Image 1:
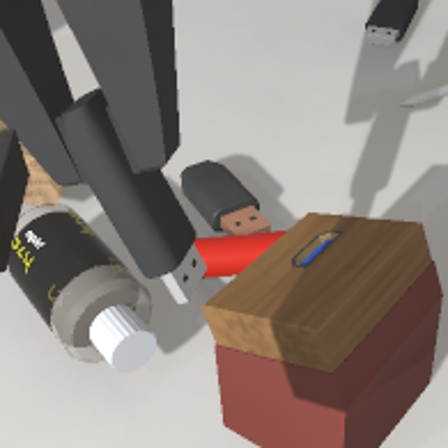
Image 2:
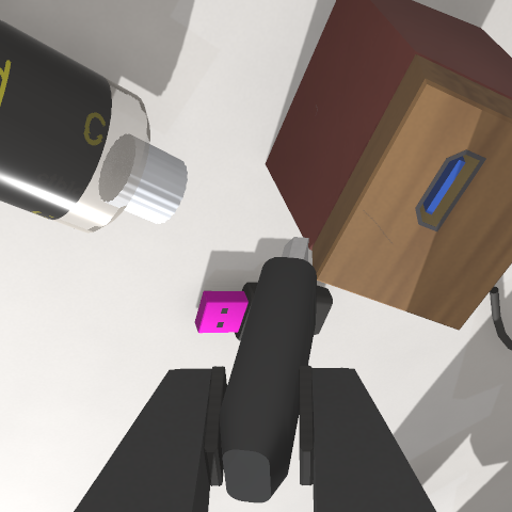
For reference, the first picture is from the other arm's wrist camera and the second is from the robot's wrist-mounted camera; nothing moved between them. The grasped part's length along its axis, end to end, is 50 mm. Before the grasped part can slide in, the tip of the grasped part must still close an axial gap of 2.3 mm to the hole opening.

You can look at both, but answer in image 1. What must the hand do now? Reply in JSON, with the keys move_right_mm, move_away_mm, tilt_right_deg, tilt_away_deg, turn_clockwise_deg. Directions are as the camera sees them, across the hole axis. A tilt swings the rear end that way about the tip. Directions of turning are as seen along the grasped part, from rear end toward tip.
{"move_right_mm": 30.5, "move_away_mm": 1.4, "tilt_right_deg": 8, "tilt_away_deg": -4, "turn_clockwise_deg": 24}
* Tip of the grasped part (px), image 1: [190, 287]
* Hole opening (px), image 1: [315, 248]
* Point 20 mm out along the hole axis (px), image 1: [290, 174]
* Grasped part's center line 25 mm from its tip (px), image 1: [138, 198]
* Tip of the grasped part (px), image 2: [296, 267]
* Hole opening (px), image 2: [445, 190]
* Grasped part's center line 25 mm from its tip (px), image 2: [276, 355]
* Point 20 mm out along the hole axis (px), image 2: [467, 253]
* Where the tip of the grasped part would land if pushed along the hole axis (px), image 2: [296, 260]
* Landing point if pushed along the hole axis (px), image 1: [193, 295]
